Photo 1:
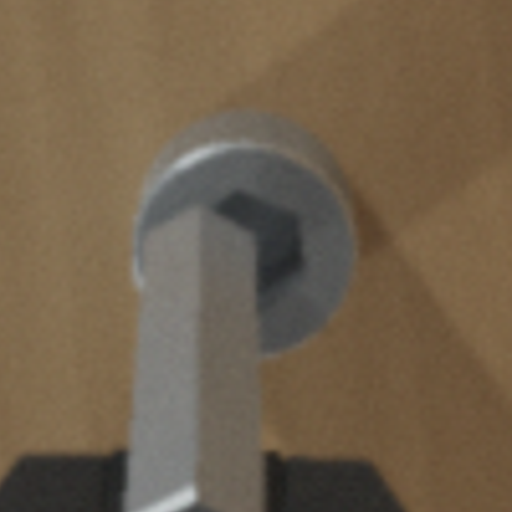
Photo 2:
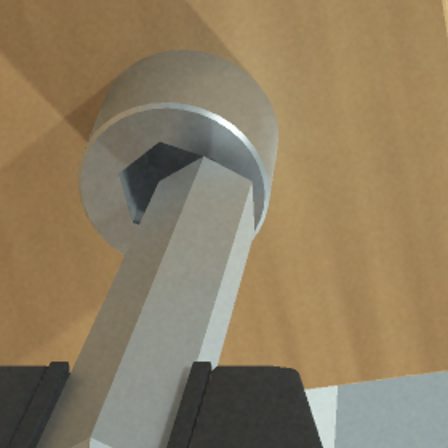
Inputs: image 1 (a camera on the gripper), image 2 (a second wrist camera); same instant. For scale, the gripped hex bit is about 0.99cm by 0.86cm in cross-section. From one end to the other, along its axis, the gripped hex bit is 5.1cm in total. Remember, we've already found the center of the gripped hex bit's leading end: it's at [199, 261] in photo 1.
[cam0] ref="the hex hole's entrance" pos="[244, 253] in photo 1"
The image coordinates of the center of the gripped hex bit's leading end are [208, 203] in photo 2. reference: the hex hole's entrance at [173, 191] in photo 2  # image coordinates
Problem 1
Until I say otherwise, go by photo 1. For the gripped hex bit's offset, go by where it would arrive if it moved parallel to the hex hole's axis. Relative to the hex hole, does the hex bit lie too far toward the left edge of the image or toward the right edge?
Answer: It lies too far toward the left edge.
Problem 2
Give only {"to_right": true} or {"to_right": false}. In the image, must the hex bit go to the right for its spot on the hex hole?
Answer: {"to_right": true}
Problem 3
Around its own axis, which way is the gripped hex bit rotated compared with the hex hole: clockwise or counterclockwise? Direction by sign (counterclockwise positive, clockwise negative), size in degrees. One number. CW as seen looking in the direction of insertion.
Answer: -8.5
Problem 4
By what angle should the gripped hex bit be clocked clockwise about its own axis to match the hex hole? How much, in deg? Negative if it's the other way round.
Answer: -8.5
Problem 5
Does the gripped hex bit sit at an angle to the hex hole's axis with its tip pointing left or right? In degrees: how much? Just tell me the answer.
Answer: left, 0.9°
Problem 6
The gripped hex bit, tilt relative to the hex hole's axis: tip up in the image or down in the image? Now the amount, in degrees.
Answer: up, 6.6°
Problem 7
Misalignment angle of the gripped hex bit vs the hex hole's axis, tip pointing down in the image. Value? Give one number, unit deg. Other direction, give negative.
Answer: -6.6
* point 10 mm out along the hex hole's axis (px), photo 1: [244, 286]
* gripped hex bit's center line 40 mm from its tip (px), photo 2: [129, 419]
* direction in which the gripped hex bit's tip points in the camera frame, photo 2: [0.00, -0.41, 0.91]
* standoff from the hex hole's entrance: 3 mm
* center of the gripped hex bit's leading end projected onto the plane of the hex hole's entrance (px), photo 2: [211, 191]
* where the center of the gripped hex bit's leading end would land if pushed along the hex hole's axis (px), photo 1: [200, 253]
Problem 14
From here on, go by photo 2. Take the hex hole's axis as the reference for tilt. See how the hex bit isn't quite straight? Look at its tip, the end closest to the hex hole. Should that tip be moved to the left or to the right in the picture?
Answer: Left
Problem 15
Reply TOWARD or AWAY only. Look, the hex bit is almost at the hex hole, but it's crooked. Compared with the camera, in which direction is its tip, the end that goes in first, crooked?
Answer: AWAY
